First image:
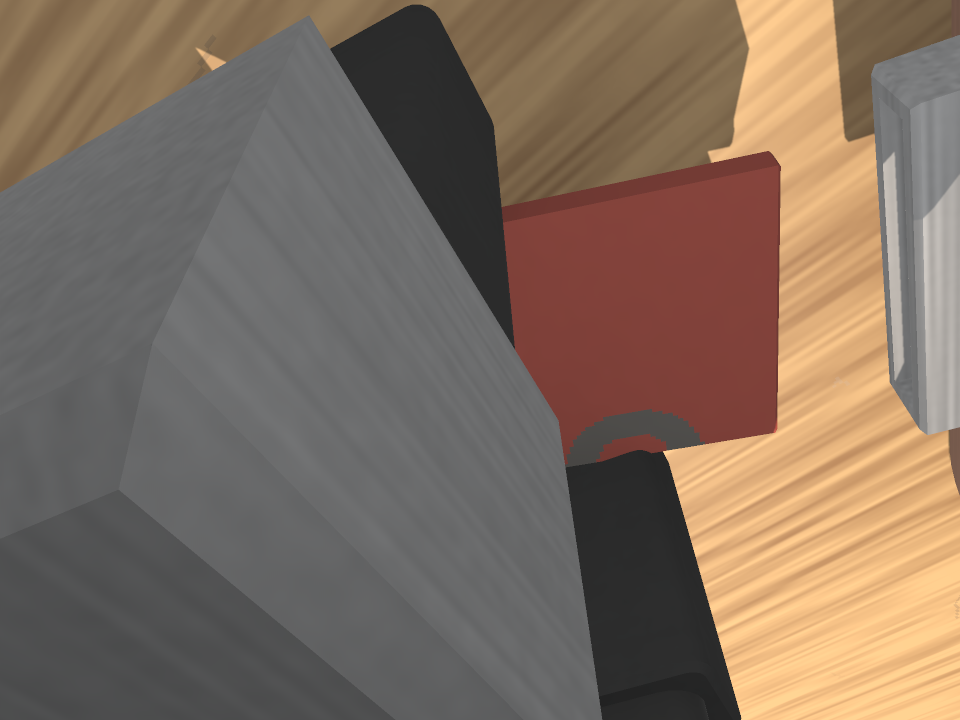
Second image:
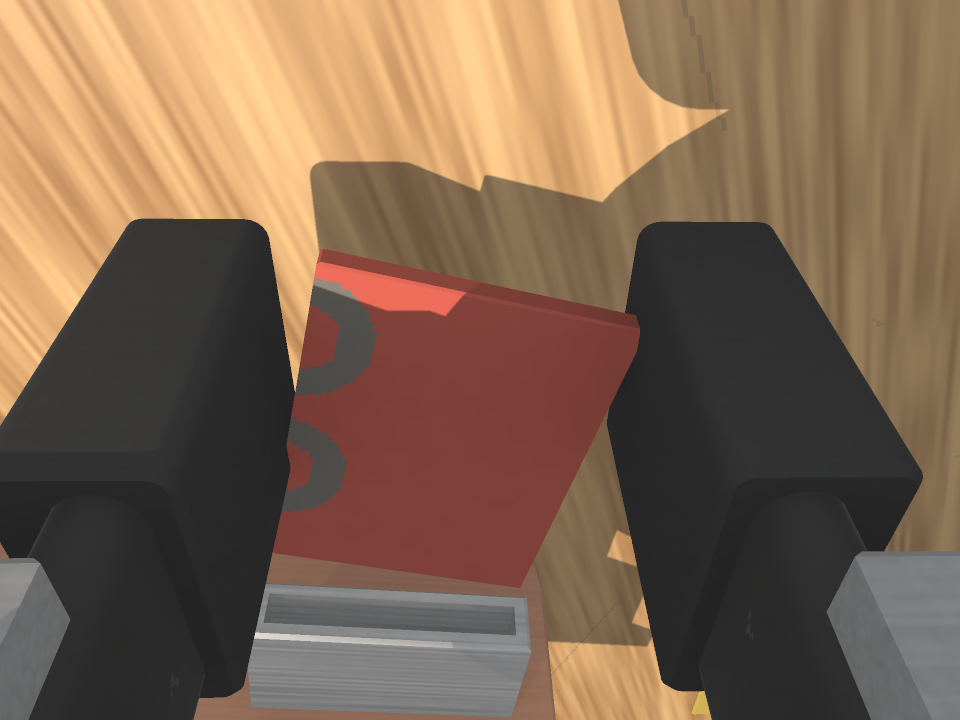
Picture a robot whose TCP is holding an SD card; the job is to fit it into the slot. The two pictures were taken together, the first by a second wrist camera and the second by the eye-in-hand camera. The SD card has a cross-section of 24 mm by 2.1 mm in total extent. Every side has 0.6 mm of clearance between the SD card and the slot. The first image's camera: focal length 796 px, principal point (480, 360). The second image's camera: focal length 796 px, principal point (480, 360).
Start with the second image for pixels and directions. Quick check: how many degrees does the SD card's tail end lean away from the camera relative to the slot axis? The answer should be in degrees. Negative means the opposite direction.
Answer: 1

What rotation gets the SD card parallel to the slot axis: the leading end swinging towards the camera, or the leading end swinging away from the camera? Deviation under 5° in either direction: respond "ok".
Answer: ok

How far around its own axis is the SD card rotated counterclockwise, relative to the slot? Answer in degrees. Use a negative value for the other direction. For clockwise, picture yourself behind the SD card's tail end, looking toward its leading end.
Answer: 0

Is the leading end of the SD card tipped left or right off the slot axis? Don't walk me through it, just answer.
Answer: Left

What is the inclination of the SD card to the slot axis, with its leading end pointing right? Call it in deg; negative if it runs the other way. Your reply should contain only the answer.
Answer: -8
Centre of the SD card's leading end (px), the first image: (775, 307)
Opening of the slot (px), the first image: (898, 271)
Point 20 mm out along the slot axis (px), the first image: (621, 352)
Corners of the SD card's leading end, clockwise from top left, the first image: (771, 150), (781, 164), (777, 432), (770, 414)
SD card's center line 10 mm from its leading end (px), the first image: (637, 332)
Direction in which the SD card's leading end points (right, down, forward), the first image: [0.97, -0.18, -0.13]
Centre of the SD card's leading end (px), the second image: (398, 562)
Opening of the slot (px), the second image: (392, 614)
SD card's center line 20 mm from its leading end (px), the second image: (447, 411)
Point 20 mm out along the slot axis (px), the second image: (406, 481)
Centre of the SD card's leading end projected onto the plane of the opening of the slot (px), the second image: (392, 614)
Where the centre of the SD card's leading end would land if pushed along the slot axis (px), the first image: (898, 271)
